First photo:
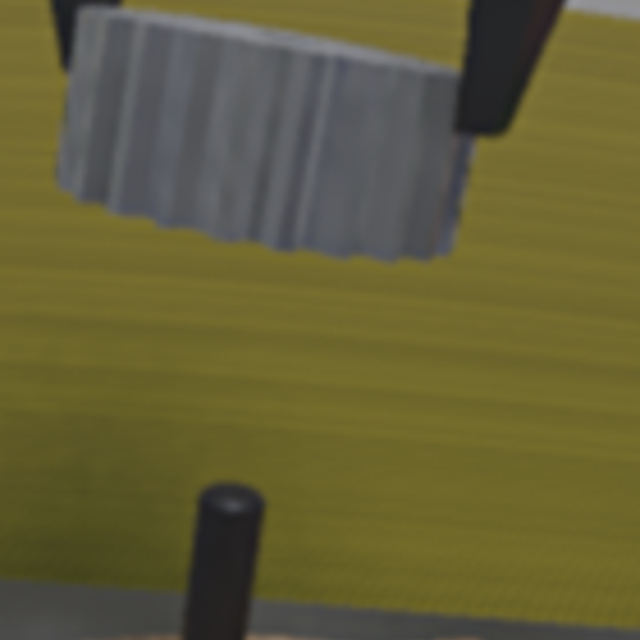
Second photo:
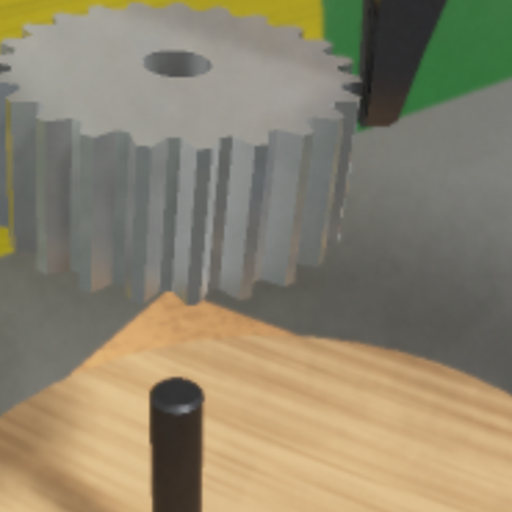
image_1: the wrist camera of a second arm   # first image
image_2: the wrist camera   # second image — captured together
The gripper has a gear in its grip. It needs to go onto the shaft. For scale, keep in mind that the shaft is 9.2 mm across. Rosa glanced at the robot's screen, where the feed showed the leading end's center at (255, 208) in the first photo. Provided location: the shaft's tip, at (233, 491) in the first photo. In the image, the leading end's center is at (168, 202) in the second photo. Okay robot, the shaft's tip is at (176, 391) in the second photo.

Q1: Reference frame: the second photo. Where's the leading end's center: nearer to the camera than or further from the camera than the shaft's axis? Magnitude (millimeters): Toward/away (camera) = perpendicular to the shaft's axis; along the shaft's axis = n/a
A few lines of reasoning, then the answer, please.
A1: The second photo: leading end at (168, 202), shaft at (176, 391)
The first photo: leading end at (255, 208), shaft at (233, 491)
Let g be the gap along the axis, d the offset away from the second photo's camera, and s the offset to the right in the second photo
s ≈ -1.2 mm
In the second photo it looks 27.2 mm out along the axis: 0.75 g + 0.66 d = 27.2
In the first photo it looks 35.3 mm out along the axis: 0.94 g + 0.3 d - 0.17 s = 35.3
Solving: g = 37.9 mm, d = -1.9 mm
Answer: Nearer, 1.9 mm
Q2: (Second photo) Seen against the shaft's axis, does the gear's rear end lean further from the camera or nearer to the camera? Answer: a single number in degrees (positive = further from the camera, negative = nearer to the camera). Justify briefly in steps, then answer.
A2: If it were straight, the gear would be seen about 60° from end-on
It's seen about 60° from end-on
Its rear end leans 60 - 60 = 0°
Answer: 0
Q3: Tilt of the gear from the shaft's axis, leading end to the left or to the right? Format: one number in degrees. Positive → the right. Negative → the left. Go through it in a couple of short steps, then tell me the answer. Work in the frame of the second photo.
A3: Leading end at (168, 202)
20 mm back along its center line: (176, 74)
If it were straight, that would be at (168, 74)
The difference has a component of 7.5 px to the right
At about 7.42 px/mm, that's 7.5 / 7.42 = 1.0 mm
Its rear end leans asin(1.0 / 20) = 3° that way, so its leading end points to the left
Answer: -3
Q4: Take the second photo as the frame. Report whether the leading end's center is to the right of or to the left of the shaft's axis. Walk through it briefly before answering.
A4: Leading end at (168, 202), shaft at (176, 391)
Gap along the axis ≈ 37.9 mm
Pushed straight on, it lands at (169, 399)
Its miss has a component of 7.3 px to the left
Scale that way ≈ 6.06 px/mm
Offset = 7.3 / 6.06 = 1.2 mm
Answer: Left
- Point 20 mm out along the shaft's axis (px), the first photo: (252, 346)
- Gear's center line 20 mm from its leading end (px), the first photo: (283, 51)
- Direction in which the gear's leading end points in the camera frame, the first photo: [-0.17, 0.89, 0.43]
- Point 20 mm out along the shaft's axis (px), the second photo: (176, 295)
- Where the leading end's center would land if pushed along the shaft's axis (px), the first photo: (217, 492)
